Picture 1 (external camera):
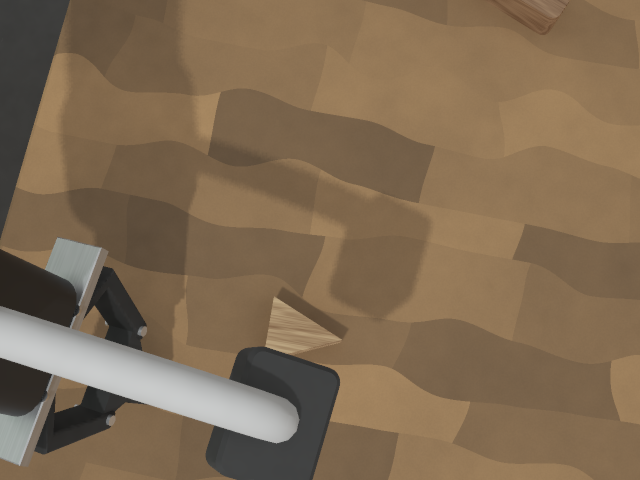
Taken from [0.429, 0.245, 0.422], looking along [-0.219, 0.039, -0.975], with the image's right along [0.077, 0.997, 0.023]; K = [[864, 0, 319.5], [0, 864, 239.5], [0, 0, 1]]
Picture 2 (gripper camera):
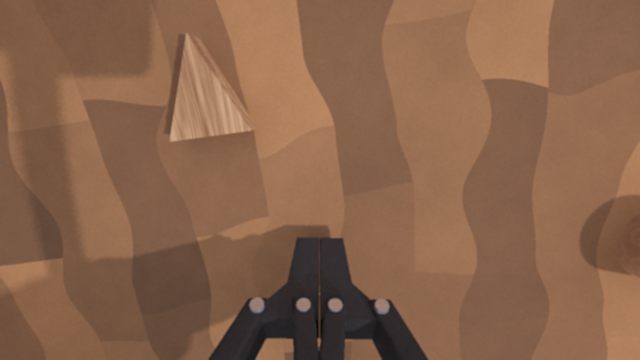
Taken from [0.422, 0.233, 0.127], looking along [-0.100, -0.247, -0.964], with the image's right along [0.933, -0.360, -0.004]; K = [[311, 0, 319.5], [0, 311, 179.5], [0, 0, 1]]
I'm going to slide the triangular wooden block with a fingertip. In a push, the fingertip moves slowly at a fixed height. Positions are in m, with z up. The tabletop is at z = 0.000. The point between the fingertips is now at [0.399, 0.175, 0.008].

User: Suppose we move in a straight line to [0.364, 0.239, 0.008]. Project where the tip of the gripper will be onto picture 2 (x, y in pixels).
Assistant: [175, 136]

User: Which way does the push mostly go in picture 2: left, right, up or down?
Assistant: left

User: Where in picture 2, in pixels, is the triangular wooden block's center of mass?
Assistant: [208, 103]

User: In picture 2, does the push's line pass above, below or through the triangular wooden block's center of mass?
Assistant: Below it

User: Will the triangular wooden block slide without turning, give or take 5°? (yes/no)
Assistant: no

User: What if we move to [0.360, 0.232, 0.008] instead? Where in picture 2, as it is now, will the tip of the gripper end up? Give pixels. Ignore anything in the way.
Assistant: [174, 155]

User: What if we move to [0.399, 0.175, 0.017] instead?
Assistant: [319, 259]
